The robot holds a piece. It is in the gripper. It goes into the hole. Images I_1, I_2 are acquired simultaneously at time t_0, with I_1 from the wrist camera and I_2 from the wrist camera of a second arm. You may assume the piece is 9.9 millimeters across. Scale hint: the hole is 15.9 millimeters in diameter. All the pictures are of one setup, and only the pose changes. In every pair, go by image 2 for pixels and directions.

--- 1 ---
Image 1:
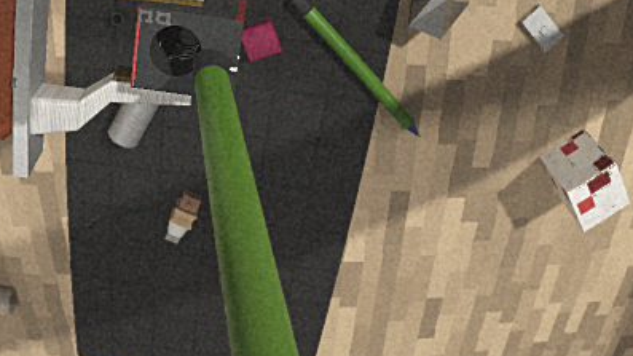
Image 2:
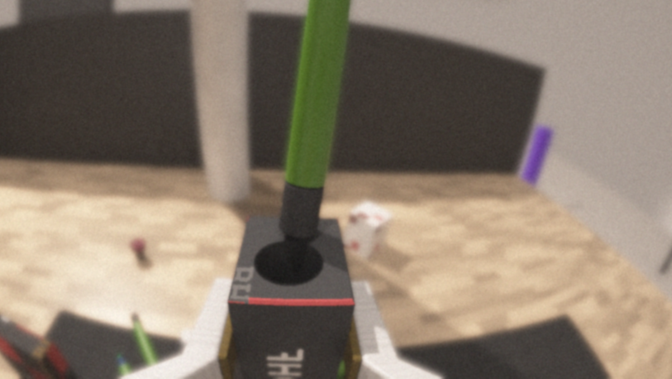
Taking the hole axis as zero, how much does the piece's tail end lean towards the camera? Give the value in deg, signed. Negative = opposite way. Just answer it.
-10

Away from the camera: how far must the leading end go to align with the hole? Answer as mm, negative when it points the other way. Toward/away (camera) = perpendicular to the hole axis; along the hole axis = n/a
-10.4

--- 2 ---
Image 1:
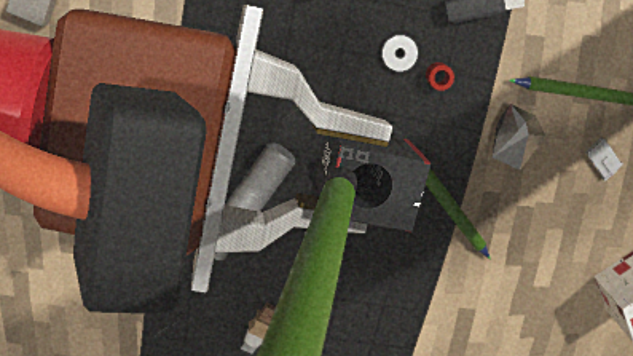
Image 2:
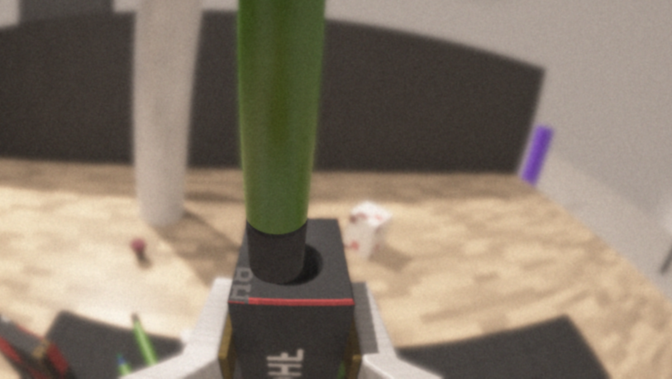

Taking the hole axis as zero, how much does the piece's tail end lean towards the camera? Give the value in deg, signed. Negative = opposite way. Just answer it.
10

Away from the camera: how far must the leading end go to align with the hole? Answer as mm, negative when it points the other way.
11.1

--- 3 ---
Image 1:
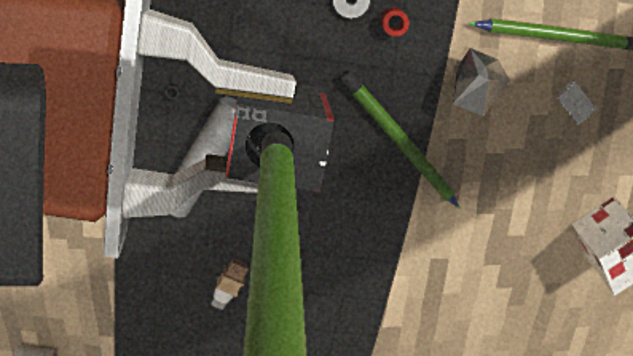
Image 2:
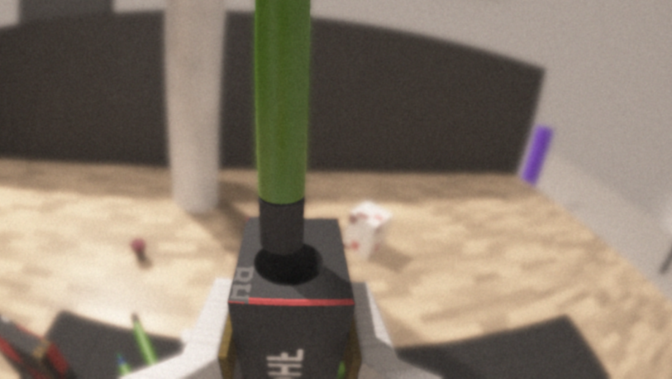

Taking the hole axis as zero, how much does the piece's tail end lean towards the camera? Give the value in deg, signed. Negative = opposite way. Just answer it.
0

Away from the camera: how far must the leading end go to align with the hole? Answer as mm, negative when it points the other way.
-2.1
